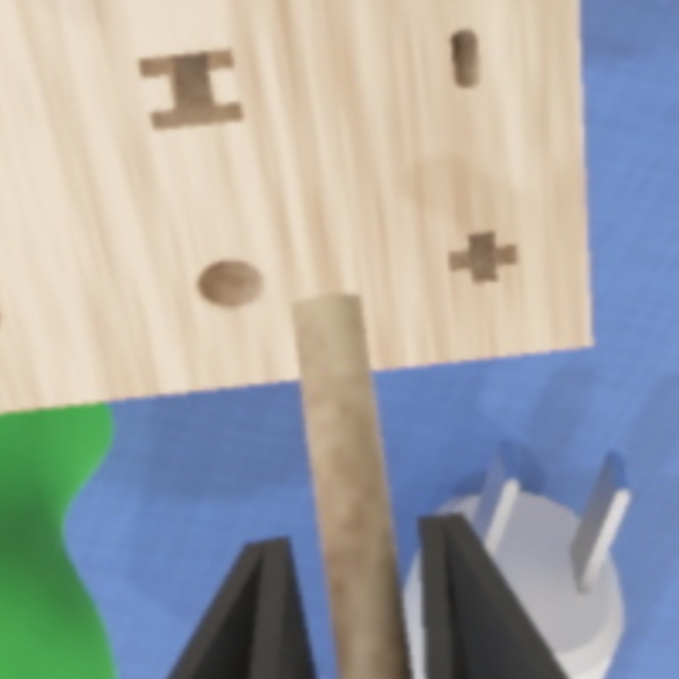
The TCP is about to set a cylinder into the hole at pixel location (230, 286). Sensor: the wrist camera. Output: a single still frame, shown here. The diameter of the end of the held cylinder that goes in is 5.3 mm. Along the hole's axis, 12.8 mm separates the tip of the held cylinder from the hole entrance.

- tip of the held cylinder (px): (326, 302)
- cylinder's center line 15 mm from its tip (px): (353, 507)
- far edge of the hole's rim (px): (231, 309)
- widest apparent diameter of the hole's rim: 67 px
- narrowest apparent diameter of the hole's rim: 48 px
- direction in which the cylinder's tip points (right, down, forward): [-0.14, -0.94, 0.32]
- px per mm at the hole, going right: 12.2
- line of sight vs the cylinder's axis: 78°
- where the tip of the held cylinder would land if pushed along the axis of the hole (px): (319, 186)
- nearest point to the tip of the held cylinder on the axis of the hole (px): (231, 403)
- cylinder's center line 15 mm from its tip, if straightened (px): (335, 460)
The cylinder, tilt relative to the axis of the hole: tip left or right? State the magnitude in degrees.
5° left
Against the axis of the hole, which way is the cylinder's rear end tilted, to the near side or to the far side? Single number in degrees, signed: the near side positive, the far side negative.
-33
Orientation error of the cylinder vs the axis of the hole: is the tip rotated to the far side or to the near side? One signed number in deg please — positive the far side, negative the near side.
-33
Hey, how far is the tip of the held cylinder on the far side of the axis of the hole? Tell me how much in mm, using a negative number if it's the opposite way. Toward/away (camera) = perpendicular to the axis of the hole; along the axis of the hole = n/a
-10.6
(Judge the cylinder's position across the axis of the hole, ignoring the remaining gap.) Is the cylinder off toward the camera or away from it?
toward
